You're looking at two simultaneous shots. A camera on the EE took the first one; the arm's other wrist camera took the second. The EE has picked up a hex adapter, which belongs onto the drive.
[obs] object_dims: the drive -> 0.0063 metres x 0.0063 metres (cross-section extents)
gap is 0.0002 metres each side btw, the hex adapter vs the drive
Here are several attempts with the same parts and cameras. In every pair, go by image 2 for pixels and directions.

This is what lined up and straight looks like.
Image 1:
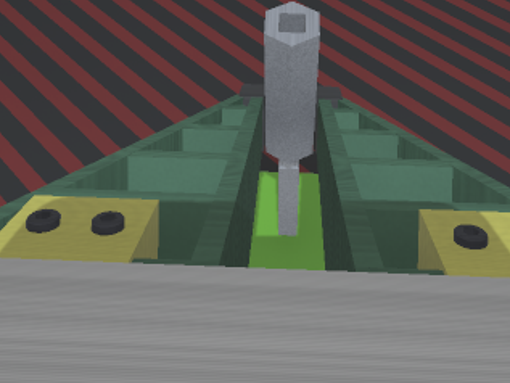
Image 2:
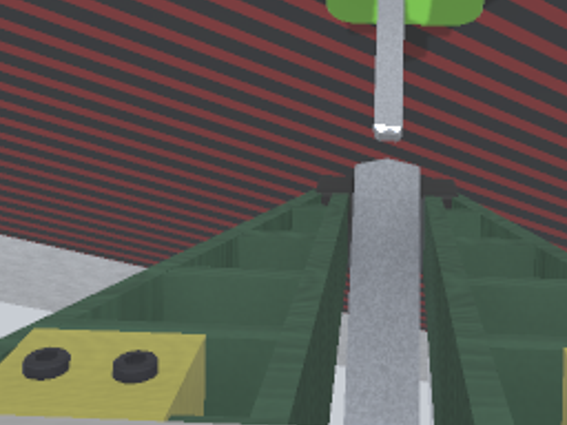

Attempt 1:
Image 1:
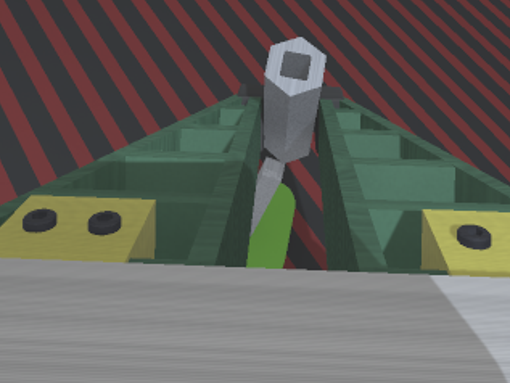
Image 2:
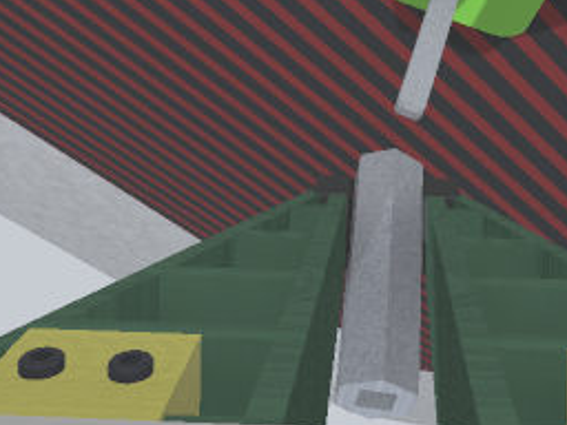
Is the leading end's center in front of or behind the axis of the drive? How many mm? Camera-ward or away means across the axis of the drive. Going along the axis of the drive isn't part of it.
2 mm behind
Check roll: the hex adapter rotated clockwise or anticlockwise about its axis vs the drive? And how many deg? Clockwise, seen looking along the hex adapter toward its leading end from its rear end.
3 degrees anticlockwise

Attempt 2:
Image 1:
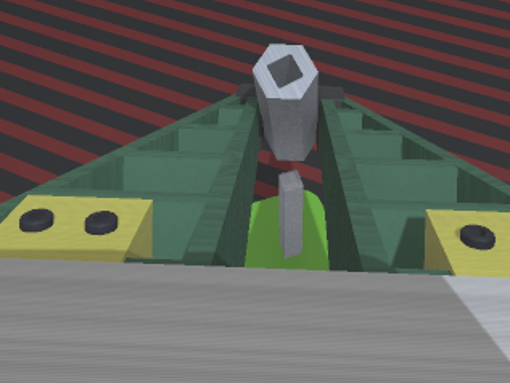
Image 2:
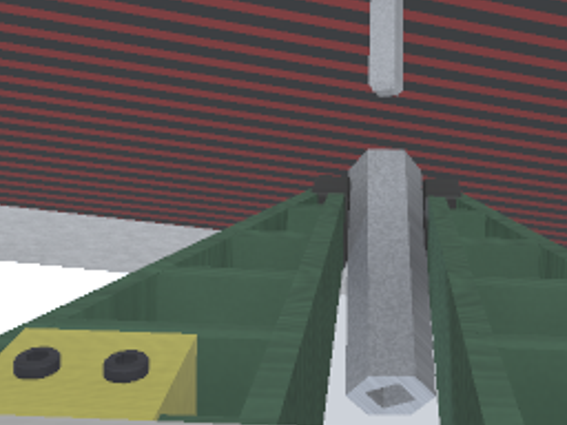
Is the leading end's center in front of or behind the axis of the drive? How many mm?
2 mm behind
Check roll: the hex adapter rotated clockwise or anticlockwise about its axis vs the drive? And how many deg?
9 degrees anticlockwise

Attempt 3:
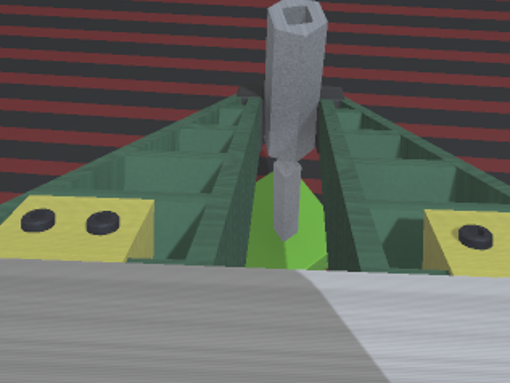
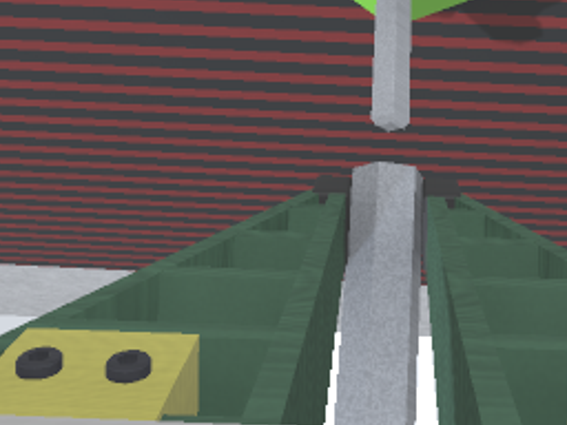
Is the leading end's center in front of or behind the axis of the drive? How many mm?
0 mm
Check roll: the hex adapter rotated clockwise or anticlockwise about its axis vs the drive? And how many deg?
23 degrees clockwise

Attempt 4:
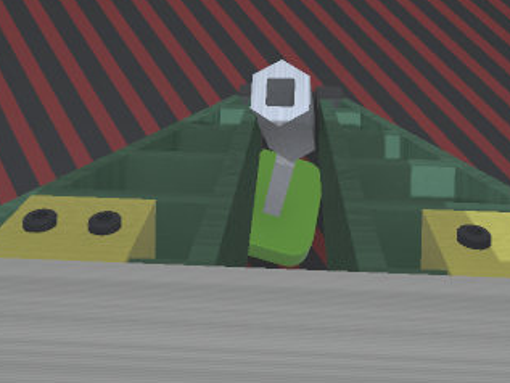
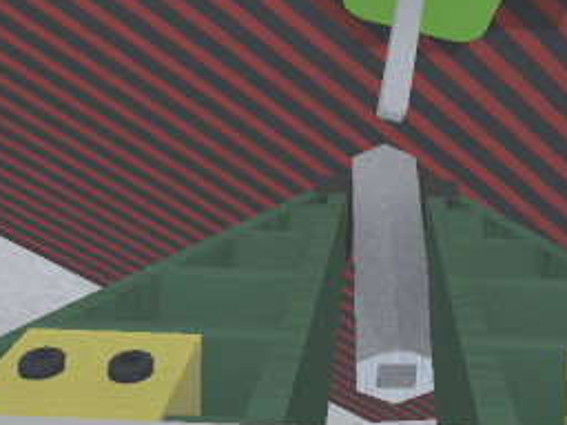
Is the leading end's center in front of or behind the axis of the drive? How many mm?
2 mm in front
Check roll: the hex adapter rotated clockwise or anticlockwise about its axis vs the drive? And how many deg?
11 degrees anticlockwise
